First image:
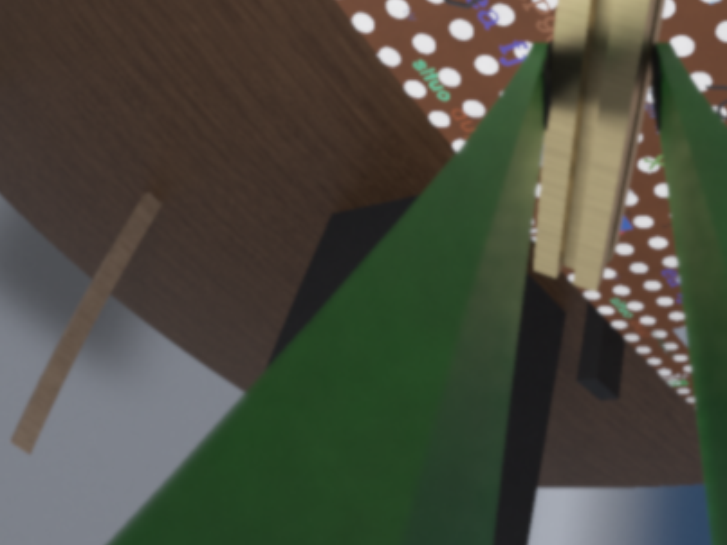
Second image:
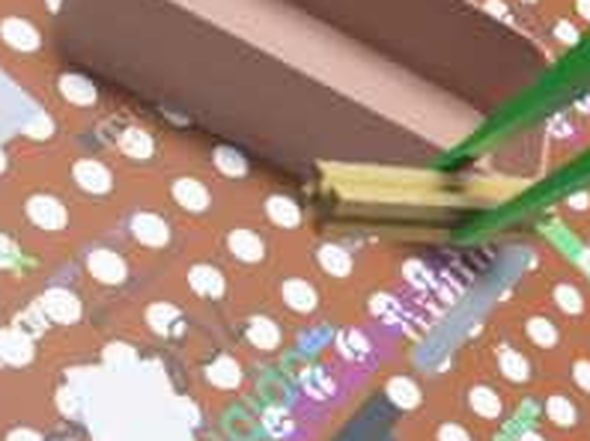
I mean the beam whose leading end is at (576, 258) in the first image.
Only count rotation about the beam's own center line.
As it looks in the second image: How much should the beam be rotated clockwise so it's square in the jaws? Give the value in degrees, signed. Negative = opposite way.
19.1
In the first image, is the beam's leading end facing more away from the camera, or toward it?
away
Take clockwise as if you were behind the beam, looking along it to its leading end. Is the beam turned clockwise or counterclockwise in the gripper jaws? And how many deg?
clockwise, 19.1°
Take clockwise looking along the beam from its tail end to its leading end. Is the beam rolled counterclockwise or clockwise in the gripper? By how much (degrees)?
clockwise, 19.1°
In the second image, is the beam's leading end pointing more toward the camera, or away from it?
toward
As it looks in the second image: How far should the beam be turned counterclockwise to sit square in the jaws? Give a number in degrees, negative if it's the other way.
-19.1
